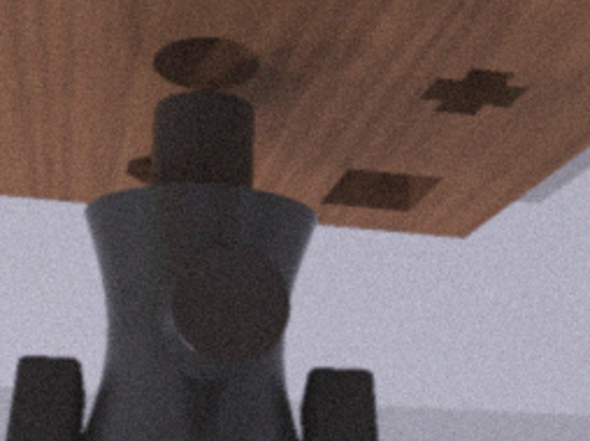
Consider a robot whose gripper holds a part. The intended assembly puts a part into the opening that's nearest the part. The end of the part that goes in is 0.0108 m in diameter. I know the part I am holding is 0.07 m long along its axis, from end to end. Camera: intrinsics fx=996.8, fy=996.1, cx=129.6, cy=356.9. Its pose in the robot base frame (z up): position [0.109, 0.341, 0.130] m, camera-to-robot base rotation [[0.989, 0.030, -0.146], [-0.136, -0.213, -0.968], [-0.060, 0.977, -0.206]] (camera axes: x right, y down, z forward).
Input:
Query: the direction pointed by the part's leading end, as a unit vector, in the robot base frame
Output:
[0.00, 0.07, -1.00]
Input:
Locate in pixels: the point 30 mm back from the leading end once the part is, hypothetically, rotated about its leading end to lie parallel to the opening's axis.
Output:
[190, 390]
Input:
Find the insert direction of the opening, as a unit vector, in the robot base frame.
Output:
[0.00, 0.00, -1.00]
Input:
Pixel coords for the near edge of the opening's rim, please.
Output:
[207, 36]
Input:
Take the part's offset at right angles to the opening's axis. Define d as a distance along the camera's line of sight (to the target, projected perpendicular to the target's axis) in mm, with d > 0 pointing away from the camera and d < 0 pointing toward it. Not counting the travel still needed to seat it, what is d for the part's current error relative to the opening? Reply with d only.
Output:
2
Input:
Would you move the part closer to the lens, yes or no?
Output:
Yes
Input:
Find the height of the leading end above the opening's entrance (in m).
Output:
0.004 m
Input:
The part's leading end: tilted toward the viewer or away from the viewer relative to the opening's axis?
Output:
Toward
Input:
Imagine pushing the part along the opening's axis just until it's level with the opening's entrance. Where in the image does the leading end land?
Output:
[205, 76]
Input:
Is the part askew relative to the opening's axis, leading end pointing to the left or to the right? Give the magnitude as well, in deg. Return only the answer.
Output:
0 degrees
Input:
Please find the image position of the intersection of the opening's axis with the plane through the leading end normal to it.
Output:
[204, 99]
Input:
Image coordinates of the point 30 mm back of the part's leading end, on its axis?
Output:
[192, 393]
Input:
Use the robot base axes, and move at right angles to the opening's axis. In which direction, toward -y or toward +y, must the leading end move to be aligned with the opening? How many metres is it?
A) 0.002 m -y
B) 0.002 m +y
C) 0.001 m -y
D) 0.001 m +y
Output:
B
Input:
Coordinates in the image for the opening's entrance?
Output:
[206, 64]
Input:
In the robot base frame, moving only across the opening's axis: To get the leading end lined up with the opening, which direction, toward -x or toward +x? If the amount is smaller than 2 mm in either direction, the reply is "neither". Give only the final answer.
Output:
neither
